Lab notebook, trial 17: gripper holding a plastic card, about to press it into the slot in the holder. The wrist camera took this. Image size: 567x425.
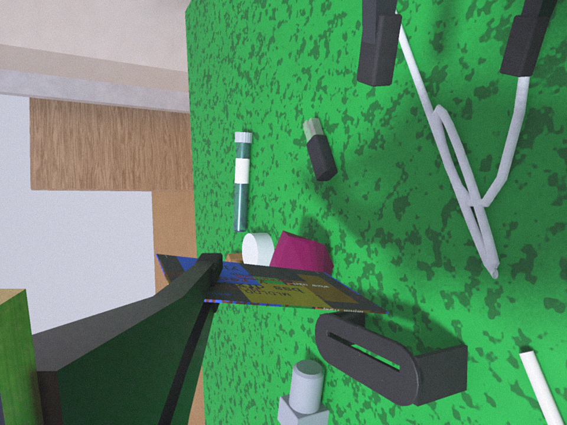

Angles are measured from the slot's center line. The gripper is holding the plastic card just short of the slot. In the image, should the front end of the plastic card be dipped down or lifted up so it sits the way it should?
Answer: up

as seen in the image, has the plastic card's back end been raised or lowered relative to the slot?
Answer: it's been raised.

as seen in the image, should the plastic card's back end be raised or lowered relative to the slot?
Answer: it should be lowered.

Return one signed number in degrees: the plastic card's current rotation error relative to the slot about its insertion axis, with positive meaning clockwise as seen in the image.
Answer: 8

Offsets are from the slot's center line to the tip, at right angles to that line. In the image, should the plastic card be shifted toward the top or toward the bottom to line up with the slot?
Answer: Toward the bottom

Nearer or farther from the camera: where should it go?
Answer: farther

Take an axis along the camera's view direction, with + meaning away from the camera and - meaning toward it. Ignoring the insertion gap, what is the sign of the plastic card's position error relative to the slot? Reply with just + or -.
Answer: -

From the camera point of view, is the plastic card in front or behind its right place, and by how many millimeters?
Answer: In front, 23 mm
